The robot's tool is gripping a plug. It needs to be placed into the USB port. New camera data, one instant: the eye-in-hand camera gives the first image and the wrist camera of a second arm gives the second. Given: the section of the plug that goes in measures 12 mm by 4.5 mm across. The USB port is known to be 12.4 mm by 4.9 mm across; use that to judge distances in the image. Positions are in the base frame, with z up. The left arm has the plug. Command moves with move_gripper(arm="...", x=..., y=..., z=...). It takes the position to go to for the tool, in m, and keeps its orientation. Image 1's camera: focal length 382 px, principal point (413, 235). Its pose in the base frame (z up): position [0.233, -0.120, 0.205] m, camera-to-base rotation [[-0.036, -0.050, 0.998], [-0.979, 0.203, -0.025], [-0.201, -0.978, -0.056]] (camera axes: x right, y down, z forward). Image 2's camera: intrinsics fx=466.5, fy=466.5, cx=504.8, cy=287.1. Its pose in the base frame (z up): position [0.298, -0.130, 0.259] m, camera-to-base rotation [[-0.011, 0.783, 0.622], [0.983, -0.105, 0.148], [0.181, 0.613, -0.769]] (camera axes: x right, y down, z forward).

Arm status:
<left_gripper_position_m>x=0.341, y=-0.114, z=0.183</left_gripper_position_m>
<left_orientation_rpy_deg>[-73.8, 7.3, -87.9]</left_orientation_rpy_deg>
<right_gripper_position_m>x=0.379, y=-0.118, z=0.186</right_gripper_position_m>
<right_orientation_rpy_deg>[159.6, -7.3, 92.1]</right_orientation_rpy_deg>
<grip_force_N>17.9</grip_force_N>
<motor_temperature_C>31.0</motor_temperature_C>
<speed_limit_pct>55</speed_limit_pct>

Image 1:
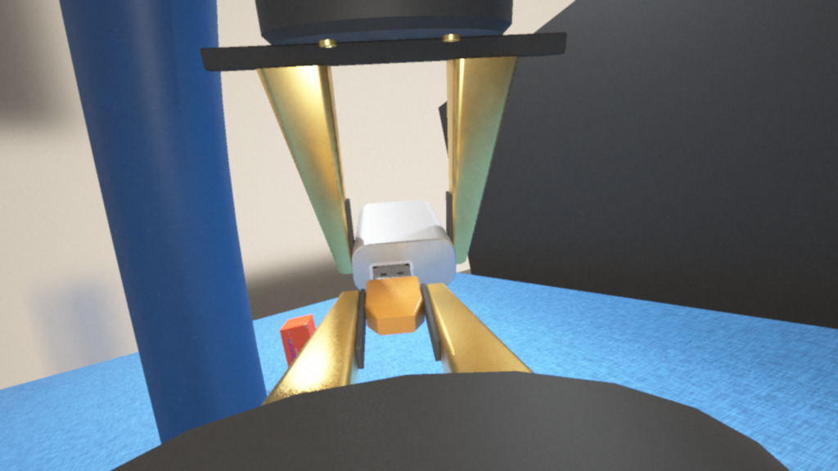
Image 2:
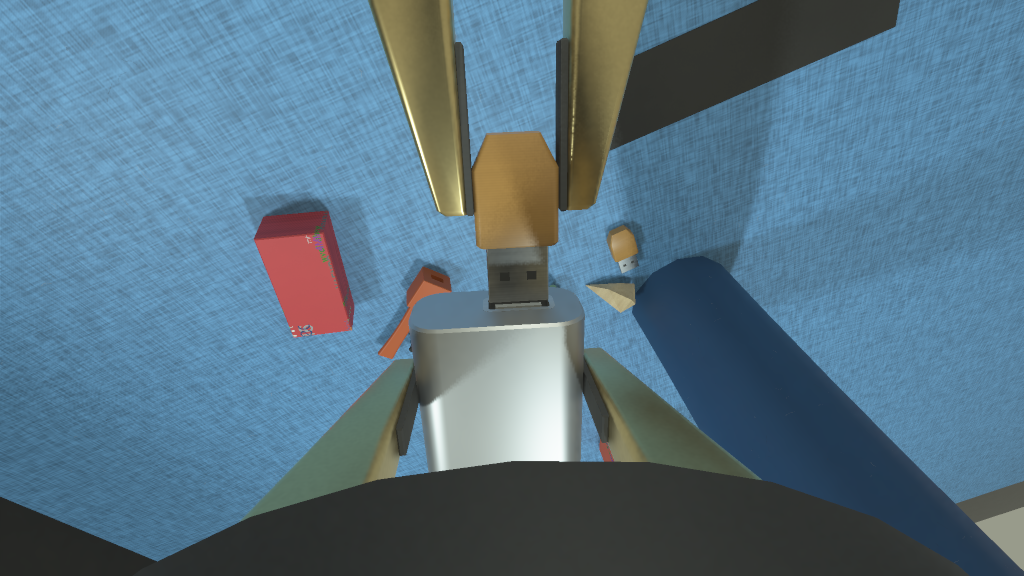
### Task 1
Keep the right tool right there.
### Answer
move_gripper(arm="right", x=0.379, y=-0.118, z=0.186)

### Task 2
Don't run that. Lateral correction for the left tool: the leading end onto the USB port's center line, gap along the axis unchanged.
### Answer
move_gripper(arm="left", x=0.341, y=-0.114, z=0.183)

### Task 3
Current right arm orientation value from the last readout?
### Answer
[159.6, -7.3, 92.1]
